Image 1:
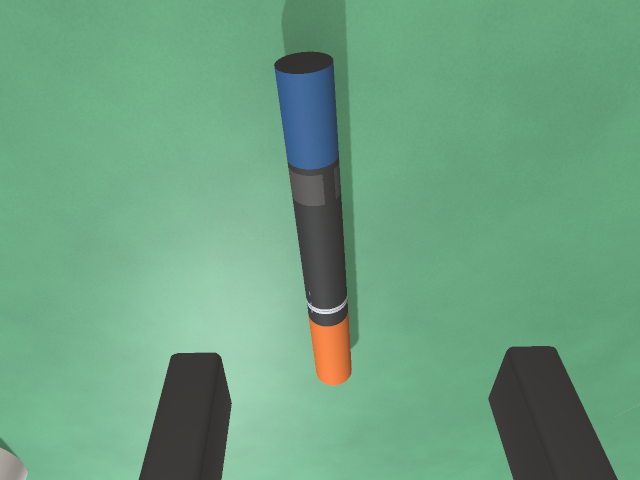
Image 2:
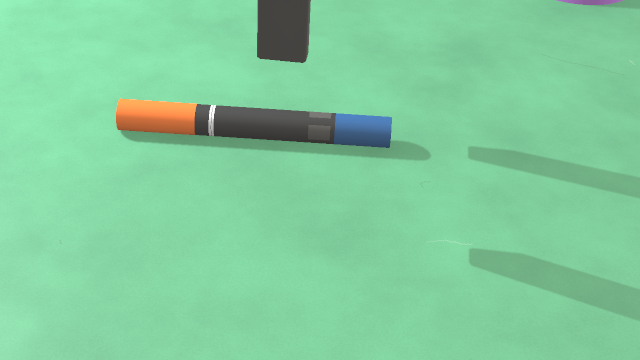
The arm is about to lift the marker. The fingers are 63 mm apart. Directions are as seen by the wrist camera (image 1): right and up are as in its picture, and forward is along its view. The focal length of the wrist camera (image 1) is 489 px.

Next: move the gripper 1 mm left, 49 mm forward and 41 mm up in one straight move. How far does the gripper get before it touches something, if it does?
All the way
